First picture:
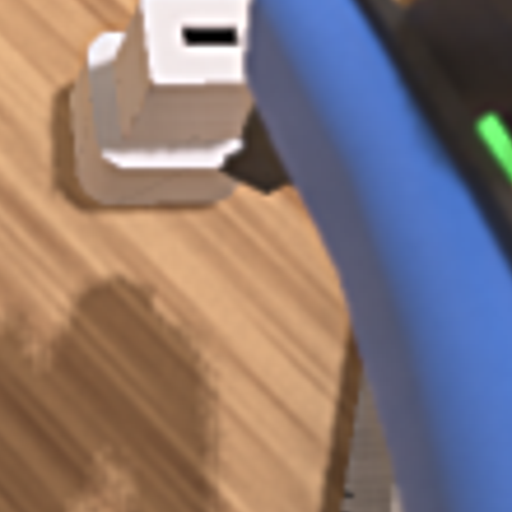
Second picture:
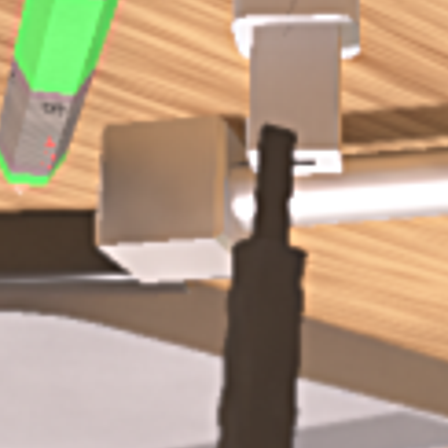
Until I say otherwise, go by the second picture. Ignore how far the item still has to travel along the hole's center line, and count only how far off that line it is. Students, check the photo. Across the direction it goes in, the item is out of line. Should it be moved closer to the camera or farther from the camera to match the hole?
Farther
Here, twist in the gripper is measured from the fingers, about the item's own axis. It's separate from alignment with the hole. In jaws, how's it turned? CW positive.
+28°
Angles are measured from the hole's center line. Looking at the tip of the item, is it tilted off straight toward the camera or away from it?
Away
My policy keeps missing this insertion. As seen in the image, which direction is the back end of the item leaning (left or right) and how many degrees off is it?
Left, 3 degrees
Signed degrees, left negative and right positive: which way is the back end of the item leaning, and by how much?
-3°
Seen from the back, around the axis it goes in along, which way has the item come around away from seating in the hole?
Clockwise
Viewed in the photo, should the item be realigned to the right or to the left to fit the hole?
Right
